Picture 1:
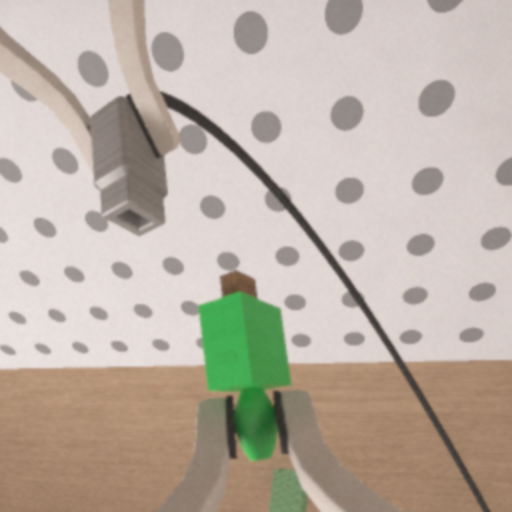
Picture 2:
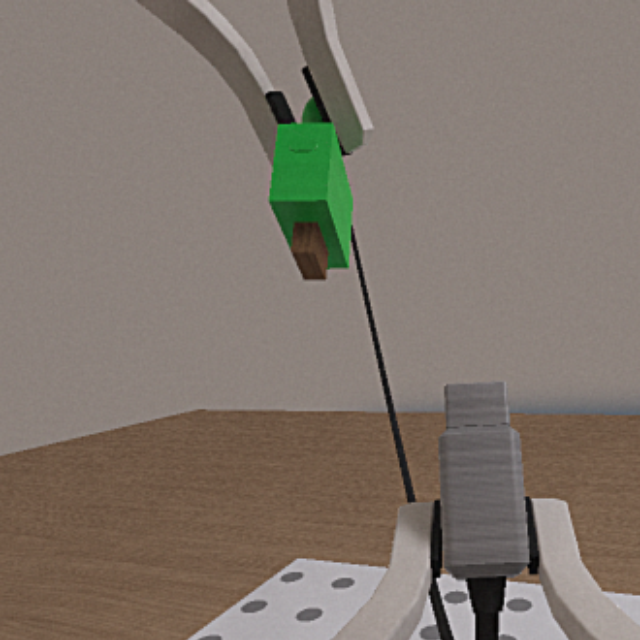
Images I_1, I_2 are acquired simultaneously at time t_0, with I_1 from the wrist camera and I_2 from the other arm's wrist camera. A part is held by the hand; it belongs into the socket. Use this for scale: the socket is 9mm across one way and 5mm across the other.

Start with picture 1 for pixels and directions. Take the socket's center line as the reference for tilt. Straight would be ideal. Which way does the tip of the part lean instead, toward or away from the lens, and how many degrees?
Toward the lens, 5°
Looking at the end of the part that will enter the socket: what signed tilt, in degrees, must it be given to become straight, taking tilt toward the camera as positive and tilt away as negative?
-5°
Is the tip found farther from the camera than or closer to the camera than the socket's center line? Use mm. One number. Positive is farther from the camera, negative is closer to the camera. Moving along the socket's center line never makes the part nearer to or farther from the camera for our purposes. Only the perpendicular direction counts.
-20.1
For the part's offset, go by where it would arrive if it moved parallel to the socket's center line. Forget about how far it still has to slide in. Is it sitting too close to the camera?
Yes
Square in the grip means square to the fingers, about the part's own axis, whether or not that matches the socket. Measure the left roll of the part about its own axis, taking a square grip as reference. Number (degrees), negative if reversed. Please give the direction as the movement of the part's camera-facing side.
29
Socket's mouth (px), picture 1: (134, 220)
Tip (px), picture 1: (237, 276)
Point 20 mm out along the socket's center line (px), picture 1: (139, 284)
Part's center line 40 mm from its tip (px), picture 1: (259, 447)
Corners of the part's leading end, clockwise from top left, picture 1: (220, 275), (236, 269), (254, 278), (238, 283)
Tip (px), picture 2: (309, 267)
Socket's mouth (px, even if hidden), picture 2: (475, 397)
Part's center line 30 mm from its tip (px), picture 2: (319, 152)
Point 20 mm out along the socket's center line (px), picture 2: (469, 304)
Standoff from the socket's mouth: 29.4 mm
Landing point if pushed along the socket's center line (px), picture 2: (306, 403)
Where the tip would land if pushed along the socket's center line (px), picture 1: (223, 168)
